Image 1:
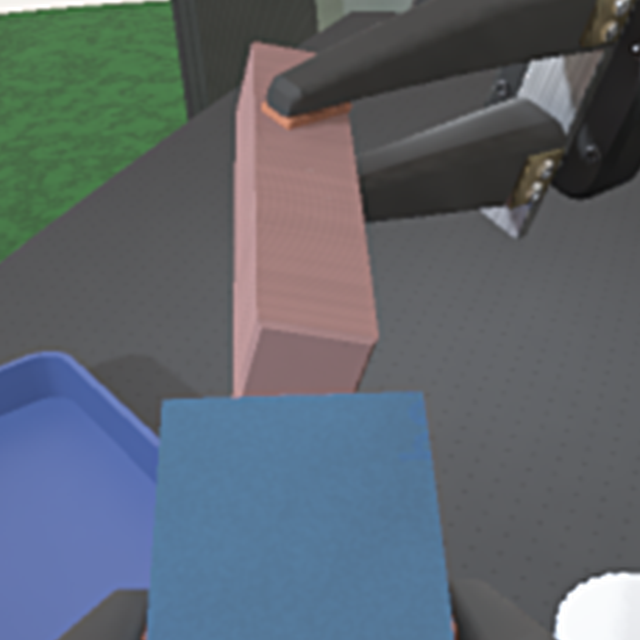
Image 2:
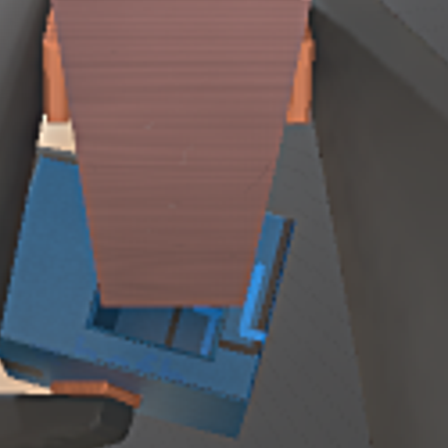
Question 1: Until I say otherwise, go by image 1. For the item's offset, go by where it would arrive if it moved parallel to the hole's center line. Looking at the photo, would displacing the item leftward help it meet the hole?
Yes
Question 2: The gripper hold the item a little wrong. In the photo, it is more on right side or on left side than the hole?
Right side
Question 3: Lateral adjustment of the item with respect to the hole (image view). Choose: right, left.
Left
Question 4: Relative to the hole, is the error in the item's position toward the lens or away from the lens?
Away from the lens
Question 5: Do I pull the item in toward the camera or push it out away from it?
Pull it in toward the camera, 2 mm.
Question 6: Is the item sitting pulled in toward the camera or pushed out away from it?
Pushed out away from the camera, 2 mm.
